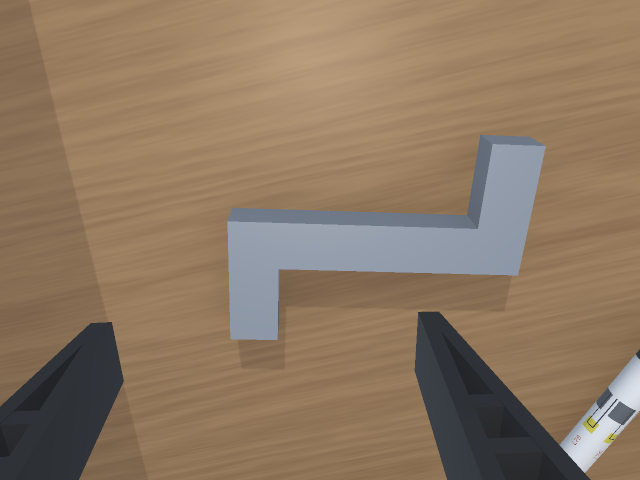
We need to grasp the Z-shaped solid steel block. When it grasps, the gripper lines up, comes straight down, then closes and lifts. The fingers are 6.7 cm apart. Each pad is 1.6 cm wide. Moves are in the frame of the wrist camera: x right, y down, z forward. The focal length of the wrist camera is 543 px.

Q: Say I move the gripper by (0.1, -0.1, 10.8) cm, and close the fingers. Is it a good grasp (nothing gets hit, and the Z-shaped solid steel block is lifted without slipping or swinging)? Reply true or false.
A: true

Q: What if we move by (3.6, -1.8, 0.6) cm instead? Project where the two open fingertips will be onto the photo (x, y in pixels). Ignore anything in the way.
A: (280, 270) and (563, 261)

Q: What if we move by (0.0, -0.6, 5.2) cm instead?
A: (178, 300) and (387, 293)

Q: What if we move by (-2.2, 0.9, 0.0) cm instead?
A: (19, 393) and (318, 382)

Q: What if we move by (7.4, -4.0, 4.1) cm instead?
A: (415, 189) and (636, 182)

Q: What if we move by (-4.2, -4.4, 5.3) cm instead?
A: (47, 182) and (257, 176)

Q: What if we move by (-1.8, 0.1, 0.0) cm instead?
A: (36, 357) and (335, 347)

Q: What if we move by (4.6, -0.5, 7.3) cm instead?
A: (321, 297) and (506, 291)
